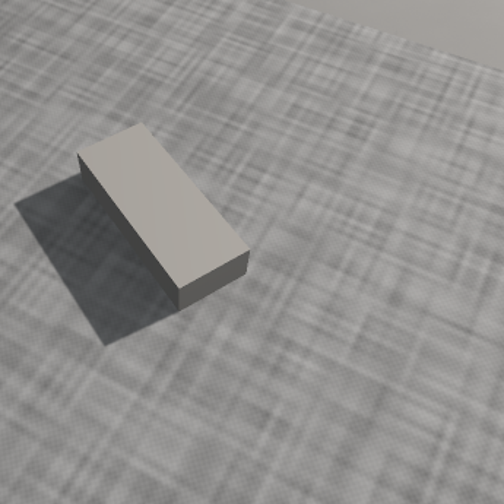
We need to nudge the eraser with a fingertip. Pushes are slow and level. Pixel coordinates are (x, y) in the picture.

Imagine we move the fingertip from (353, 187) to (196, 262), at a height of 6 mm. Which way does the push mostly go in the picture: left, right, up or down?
left

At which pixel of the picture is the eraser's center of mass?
(159, 211)

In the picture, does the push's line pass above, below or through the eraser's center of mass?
Below it

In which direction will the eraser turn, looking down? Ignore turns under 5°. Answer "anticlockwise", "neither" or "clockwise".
clockwise
